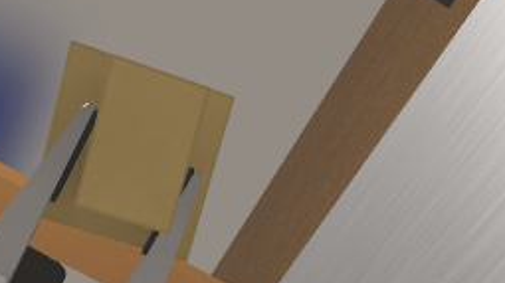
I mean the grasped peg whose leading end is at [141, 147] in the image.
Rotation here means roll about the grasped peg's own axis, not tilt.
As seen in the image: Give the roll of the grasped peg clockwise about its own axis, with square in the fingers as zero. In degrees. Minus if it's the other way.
-13.2
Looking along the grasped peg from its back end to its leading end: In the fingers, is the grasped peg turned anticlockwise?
No
